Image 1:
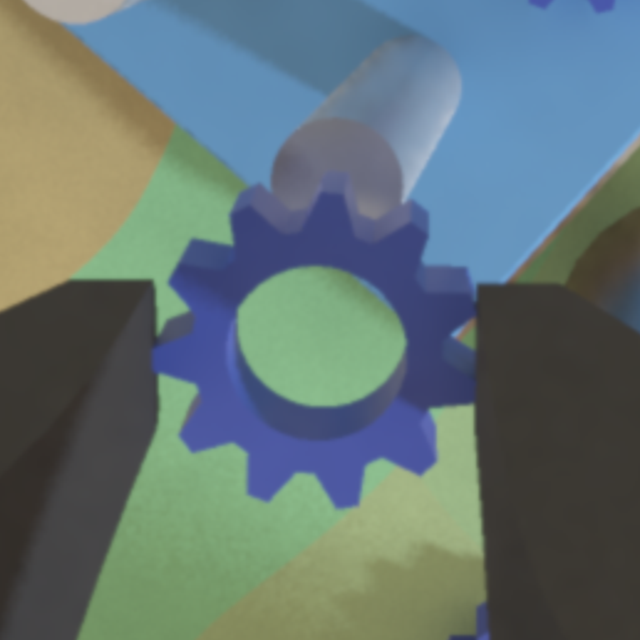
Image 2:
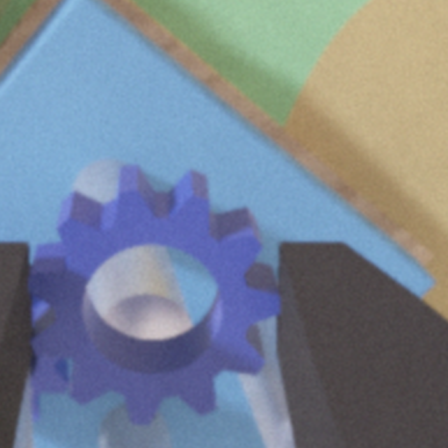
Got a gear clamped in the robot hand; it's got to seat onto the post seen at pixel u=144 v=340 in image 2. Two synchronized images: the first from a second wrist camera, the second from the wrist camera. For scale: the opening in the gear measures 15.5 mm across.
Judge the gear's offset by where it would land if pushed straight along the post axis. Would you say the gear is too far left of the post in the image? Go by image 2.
No
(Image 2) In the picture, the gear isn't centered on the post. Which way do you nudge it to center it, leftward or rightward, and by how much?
Leftward, 2.8 mm
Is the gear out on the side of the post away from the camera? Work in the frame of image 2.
No
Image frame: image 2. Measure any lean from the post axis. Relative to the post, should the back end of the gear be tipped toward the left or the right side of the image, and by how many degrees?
Toward the right side, 6 degrees
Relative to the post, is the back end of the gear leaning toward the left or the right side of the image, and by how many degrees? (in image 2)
Toward the left side, 6 degrees
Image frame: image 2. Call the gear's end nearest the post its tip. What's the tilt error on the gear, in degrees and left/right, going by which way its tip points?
6° right
